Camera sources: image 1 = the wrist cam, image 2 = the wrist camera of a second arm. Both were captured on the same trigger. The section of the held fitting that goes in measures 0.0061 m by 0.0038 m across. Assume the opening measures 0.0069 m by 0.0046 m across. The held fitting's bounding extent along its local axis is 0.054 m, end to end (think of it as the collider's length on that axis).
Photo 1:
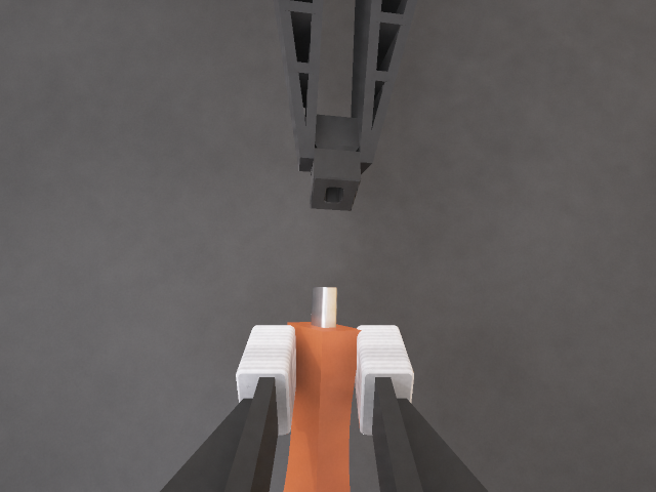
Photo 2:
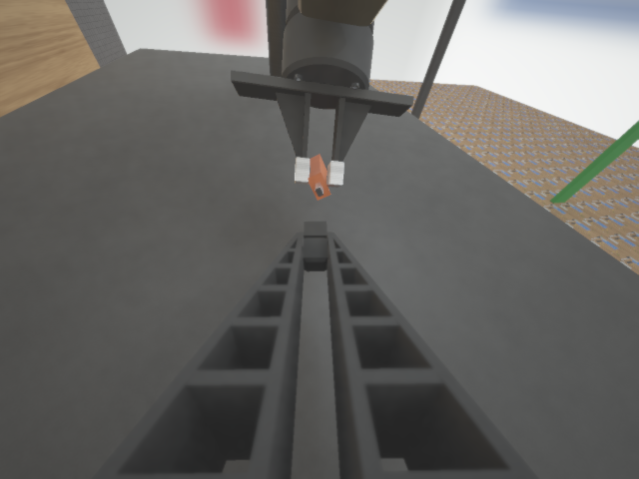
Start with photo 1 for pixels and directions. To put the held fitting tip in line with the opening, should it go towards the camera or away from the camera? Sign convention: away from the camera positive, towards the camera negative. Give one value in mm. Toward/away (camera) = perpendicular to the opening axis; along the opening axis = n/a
+2.0
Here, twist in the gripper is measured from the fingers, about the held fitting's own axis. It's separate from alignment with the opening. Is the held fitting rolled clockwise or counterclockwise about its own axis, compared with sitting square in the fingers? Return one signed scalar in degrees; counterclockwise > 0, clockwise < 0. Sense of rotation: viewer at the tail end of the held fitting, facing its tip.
-31
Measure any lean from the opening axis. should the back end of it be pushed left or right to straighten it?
right
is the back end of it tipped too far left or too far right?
left
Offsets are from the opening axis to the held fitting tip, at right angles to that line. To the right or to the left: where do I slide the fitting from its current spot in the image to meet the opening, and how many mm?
To the right, 2.3 mm
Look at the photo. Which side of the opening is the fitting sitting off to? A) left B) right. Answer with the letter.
A
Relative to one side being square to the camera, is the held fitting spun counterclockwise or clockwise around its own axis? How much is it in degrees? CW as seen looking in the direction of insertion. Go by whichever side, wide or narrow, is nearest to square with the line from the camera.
clockwise, 31 degrees
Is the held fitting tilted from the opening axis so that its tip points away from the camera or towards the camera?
towards
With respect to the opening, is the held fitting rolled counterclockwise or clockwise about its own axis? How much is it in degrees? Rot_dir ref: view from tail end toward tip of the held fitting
clockwise, 25 degrees
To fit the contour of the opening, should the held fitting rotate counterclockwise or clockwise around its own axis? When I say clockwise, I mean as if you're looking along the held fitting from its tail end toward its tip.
counterclockwise
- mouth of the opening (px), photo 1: [333, 195]
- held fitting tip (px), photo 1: [324, 287]
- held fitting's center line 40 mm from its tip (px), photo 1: [317, 475]
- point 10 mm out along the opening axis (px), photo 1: [334, 227]
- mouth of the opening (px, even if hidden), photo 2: [315, 228]
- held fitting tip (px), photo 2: [319, 192]
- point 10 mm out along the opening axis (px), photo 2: [315, 215]
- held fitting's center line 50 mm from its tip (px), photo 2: [318, 167]
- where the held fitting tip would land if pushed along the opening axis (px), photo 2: [319, 226]
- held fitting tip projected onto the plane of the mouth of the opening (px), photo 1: [325, 191]
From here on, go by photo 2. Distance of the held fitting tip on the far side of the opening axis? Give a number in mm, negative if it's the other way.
-1.7
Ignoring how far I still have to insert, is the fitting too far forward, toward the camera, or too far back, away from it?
It's too far forward.
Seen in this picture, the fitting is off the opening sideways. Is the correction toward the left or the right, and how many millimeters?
Toward the left, 2.5 mm
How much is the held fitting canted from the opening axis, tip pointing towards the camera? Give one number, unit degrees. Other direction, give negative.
+21
